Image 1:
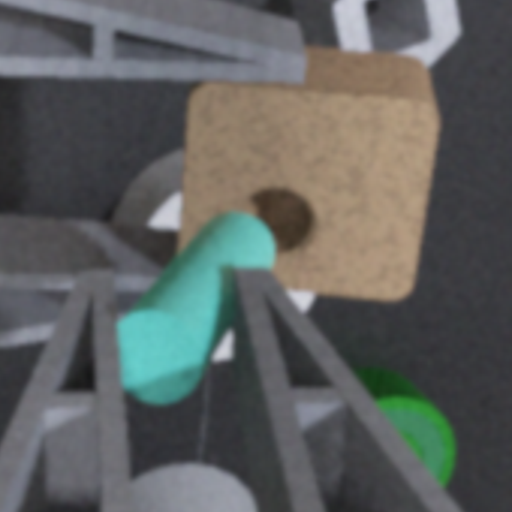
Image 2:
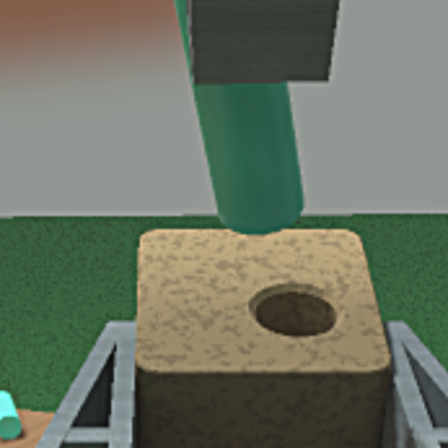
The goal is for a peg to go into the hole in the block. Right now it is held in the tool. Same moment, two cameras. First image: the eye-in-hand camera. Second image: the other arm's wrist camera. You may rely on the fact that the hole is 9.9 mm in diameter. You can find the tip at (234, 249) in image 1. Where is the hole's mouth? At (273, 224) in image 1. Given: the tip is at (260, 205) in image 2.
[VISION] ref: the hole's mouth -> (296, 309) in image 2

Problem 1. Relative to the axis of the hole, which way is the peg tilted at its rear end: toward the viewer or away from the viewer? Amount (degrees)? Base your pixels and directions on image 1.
toward, 11°
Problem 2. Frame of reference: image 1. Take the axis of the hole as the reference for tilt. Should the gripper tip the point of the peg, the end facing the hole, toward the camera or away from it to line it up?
Toward the camera
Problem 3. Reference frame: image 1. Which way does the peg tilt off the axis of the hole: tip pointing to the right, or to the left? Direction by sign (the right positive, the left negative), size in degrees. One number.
11
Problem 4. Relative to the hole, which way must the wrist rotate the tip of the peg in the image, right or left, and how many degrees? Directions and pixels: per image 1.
Left, 11 degrees
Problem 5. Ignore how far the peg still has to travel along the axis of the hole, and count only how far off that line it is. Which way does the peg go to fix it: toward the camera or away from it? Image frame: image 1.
Away from the camera, 5.5 mm.
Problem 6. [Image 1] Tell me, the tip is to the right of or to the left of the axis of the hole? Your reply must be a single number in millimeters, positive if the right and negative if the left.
-4.7
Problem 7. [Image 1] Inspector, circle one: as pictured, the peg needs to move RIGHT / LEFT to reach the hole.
Right
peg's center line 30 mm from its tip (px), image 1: (169, 336)
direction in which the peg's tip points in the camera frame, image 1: [0.31, -0.25, 0.92]
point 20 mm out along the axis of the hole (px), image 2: (305, 160)
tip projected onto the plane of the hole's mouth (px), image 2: (255, 333)
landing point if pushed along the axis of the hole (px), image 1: (238, 186)
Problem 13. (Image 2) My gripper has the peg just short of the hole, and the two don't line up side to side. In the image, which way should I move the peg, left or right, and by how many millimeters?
Right, 4.7 mm
